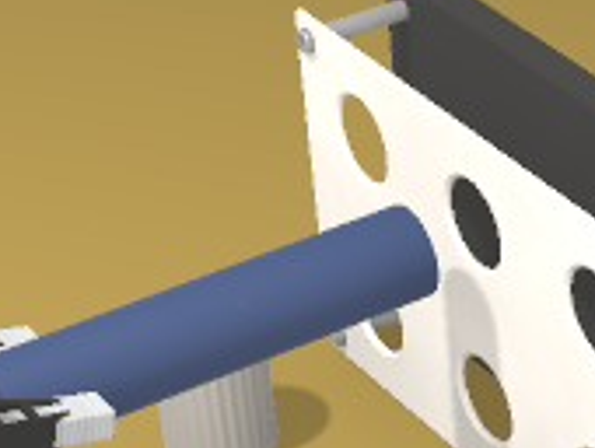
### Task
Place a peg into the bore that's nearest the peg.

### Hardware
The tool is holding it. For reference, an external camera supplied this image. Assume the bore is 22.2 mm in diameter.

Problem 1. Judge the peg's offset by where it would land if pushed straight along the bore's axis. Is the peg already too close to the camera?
No

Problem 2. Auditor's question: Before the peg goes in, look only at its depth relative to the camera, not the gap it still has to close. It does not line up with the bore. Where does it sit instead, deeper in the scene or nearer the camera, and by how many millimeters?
Deeper in the scene, 5.9 mm
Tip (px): [412, 250]
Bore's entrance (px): [471, 224]
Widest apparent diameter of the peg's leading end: 98 px
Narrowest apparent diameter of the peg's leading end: 41 px
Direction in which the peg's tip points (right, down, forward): [0.80, -0.37, 0.47]
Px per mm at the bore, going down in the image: 4.5
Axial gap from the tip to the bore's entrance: 13.3 mm
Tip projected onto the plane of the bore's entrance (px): [462, 231]
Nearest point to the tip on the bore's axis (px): [421, 243]
